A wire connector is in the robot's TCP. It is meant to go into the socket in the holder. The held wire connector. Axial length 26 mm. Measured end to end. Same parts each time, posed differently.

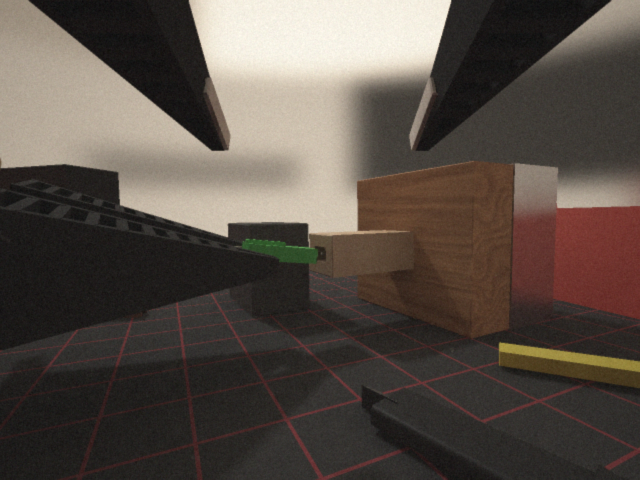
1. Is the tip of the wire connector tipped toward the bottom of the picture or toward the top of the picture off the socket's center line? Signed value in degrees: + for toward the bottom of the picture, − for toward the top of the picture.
+7.3
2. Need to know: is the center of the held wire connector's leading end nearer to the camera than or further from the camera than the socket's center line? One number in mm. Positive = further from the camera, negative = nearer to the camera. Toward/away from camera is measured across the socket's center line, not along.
-2
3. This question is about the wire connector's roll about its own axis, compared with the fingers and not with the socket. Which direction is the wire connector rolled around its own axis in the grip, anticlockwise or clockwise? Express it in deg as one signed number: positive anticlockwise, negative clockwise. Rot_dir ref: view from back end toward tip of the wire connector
+8.1
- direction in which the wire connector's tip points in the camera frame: [0.90, 0.08, 0.42]

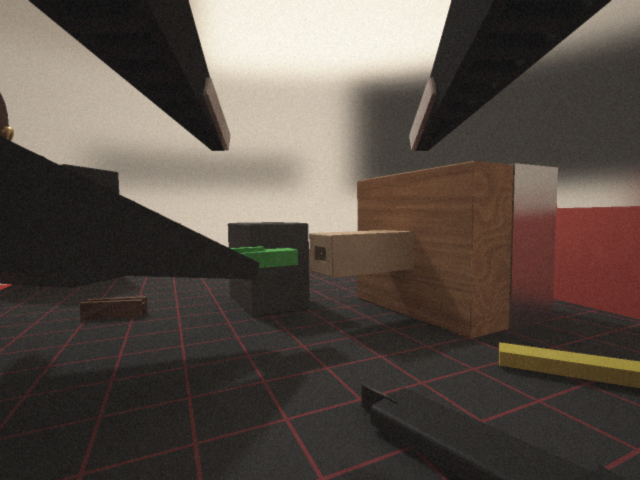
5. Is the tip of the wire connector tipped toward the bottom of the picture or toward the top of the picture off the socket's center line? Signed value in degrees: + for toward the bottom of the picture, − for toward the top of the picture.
0.0
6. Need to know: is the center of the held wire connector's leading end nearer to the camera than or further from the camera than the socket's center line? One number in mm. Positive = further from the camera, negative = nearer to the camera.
0
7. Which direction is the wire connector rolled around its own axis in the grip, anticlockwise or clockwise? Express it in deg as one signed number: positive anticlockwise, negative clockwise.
0.0
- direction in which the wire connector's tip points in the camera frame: [0.88, -0.04, 0.47]

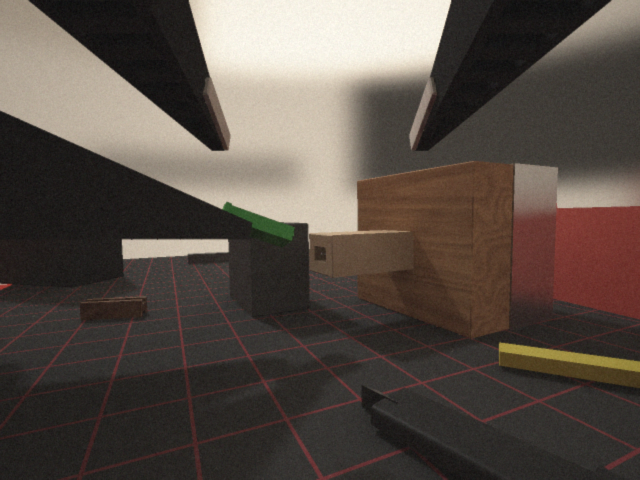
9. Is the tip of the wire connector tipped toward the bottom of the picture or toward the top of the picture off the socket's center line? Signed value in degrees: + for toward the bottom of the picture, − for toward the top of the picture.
+20.7
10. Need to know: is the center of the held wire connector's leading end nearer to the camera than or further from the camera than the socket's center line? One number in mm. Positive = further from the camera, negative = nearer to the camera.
-1
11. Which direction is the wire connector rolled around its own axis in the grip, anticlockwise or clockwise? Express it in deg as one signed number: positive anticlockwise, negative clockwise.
+18.7
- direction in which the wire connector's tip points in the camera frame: [0.88, 0.31, 0.36]

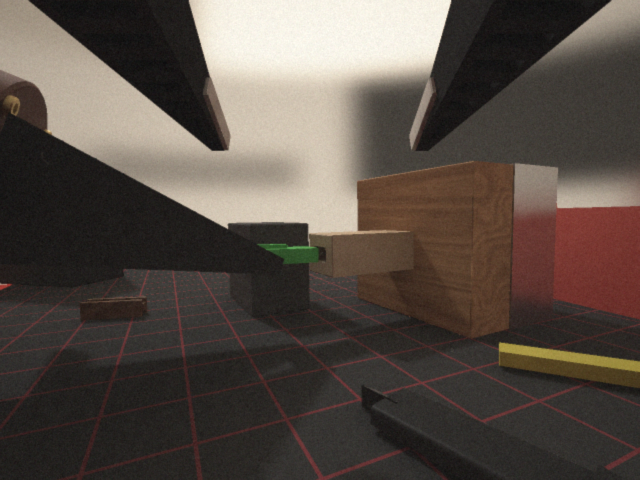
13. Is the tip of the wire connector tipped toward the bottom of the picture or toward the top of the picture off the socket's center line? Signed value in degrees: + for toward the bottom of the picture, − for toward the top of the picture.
+1.5
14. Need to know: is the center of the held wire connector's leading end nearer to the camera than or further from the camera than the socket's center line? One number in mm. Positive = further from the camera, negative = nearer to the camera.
+2
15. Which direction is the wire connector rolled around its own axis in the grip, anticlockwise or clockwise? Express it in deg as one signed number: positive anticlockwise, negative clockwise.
0.0
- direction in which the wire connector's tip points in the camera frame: [0.87, -0.02, 0.49]

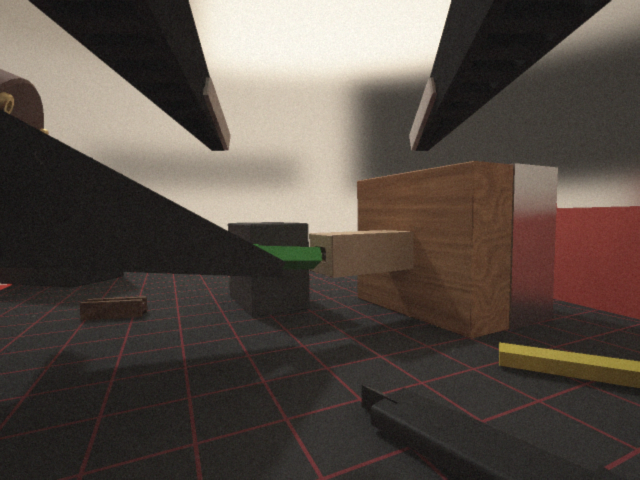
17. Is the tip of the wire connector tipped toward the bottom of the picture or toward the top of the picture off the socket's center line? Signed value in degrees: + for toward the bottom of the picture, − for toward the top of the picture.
+4.7
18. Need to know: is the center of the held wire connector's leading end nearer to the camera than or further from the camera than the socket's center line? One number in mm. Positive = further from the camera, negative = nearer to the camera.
-2
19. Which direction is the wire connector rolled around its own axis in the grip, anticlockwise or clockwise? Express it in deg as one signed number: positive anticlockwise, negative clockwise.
+29.0
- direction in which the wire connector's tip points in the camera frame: [0.90, 0.03, 0.43]

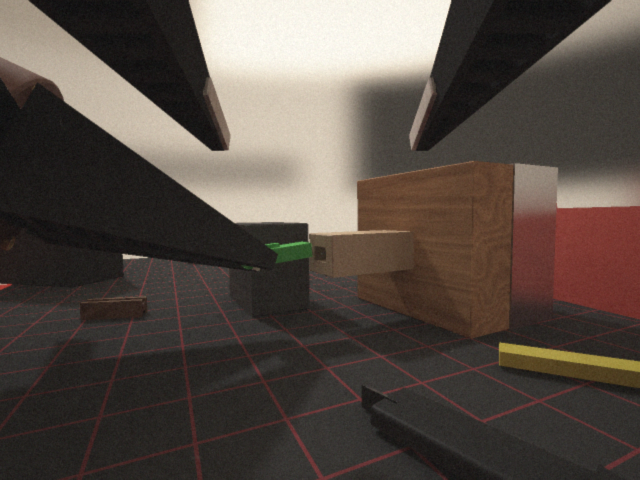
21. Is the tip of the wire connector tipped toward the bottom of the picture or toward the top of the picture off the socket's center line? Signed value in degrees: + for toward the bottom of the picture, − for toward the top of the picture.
-5.5
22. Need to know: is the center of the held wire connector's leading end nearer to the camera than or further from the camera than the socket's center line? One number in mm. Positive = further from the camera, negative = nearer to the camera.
+4
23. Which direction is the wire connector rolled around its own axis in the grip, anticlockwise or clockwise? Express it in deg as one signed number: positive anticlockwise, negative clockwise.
-9.4
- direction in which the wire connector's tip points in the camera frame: [0.90, -0.14, 0.42]

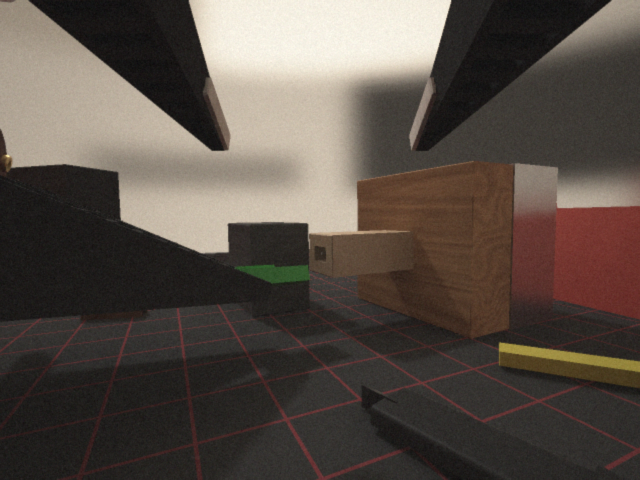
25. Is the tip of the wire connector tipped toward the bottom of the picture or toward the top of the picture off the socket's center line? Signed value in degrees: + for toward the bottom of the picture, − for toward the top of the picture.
+1.4
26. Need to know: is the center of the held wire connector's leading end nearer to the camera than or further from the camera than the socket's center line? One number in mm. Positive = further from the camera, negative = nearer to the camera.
-2
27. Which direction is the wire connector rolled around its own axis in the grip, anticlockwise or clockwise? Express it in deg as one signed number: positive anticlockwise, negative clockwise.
+18.4
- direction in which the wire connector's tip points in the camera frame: [0.84, -0.01, 0.54]

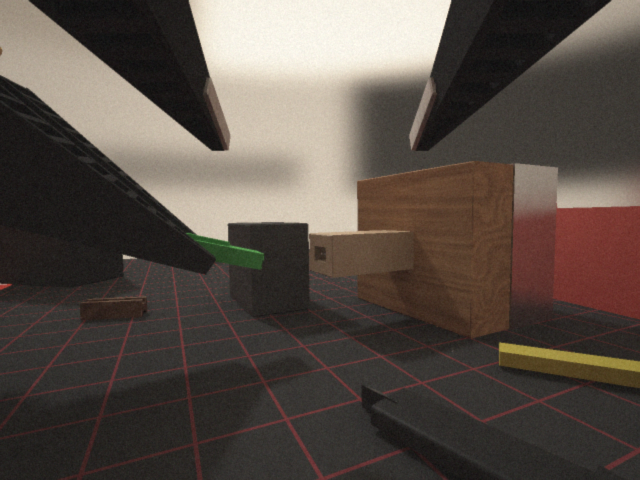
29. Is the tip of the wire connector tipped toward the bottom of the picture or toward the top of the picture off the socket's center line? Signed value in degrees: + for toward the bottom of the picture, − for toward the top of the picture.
+14.5
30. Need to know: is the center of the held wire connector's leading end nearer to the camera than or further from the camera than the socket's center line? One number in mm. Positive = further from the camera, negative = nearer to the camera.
-1
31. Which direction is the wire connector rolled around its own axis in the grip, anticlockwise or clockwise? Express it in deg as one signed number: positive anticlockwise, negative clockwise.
+6.7
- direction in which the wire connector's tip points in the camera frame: [0.87, 0.21, 0.44]
